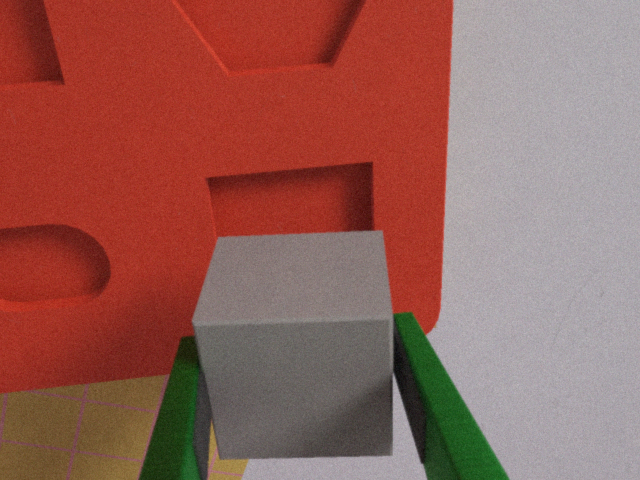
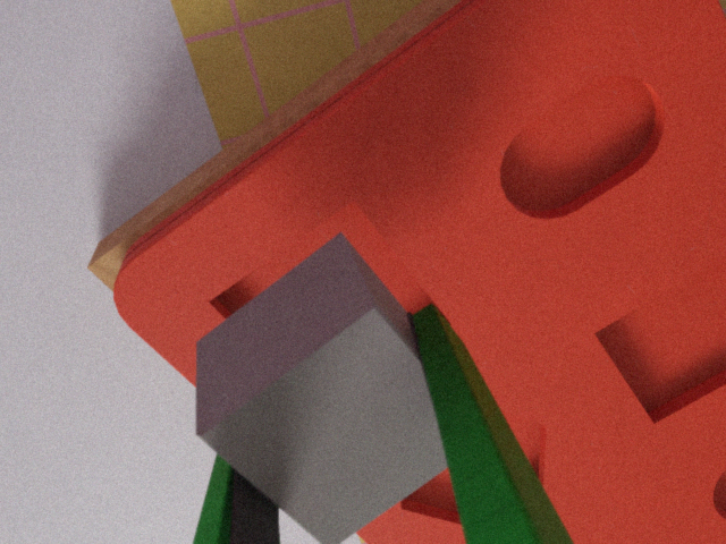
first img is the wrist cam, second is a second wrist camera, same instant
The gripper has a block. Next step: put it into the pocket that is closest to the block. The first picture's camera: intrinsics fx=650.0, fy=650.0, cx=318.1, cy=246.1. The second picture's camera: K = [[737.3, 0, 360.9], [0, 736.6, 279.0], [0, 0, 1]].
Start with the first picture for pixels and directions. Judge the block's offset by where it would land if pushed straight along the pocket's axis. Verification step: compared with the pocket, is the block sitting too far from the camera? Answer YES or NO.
YES
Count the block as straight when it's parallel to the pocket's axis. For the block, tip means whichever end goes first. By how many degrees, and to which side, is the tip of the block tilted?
7.2° to the right
